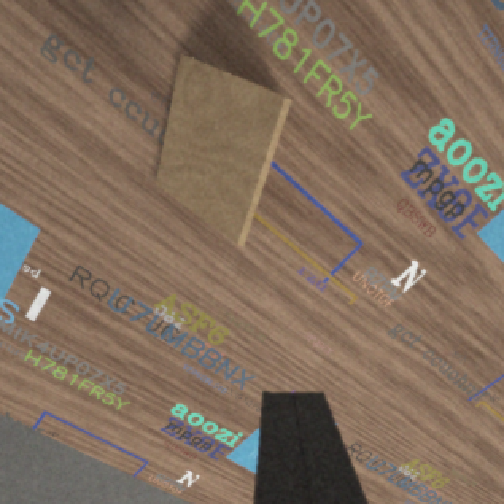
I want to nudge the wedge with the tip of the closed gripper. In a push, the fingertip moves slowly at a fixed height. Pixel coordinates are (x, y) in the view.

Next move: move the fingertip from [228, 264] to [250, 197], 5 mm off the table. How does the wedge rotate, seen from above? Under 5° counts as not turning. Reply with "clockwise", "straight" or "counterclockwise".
counterclockwise
